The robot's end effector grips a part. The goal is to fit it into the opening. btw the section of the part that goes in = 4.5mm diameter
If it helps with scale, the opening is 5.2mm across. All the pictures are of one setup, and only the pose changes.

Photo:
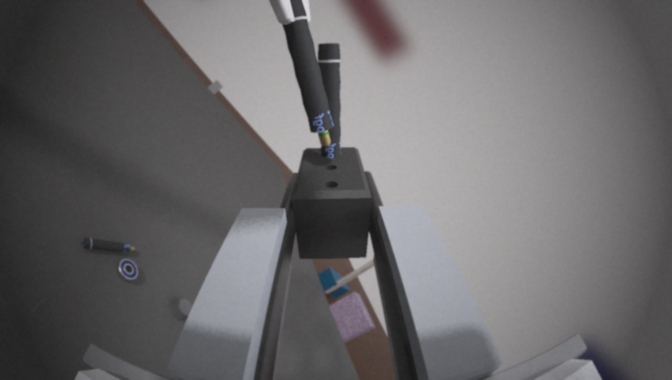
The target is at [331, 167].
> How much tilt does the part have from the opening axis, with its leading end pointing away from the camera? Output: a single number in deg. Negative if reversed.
1
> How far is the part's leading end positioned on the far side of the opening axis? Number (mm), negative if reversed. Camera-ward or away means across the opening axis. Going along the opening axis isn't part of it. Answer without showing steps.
1
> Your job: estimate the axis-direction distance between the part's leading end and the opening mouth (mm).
11

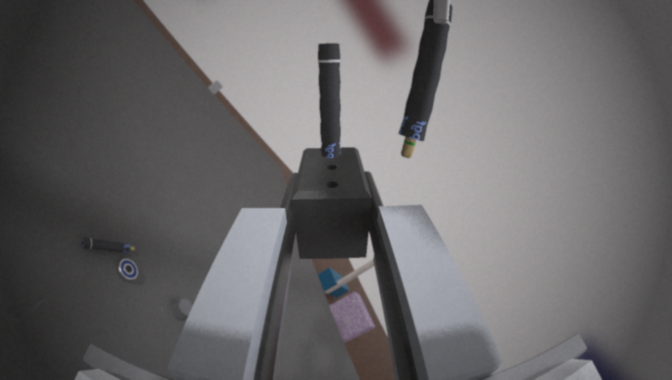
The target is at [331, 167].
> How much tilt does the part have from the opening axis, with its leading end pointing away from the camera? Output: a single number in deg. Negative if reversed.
-10
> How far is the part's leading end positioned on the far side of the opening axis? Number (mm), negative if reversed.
-12
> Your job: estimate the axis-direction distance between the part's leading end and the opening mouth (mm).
12

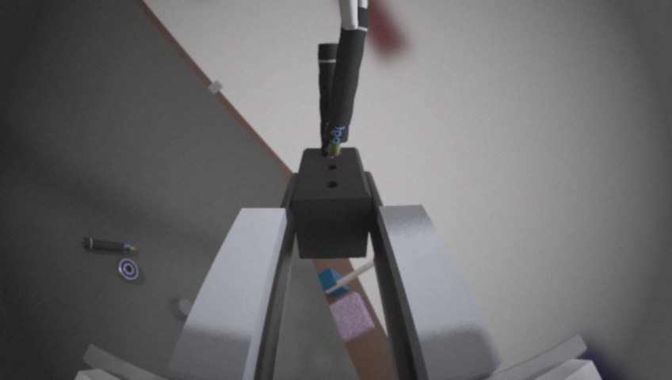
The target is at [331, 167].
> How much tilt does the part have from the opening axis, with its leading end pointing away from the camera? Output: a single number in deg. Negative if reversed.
3
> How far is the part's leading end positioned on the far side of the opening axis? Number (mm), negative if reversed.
0
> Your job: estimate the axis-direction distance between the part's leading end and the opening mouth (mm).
6

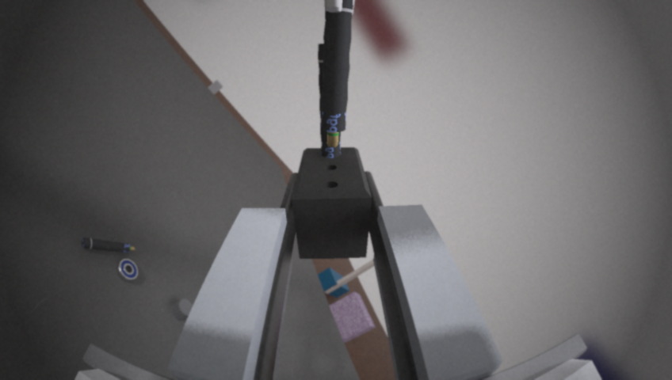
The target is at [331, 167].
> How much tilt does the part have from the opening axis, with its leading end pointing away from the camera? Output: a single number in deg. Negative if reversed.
2
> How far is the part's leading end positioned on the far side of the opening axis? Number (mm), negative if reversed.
-4
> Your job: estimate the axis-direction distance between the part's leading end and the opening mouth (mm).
12

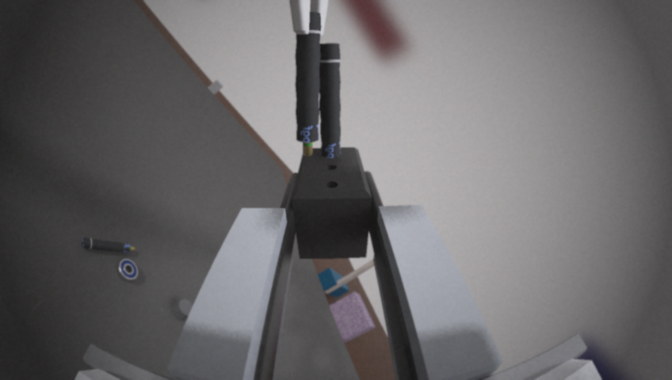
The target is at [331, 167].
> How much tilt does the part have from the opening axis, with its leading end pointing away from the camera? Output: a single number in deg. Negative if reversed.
1
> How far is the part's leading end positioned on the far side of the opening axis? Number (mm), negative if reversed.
4
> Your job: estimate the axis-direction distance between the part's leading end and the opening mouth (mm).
5
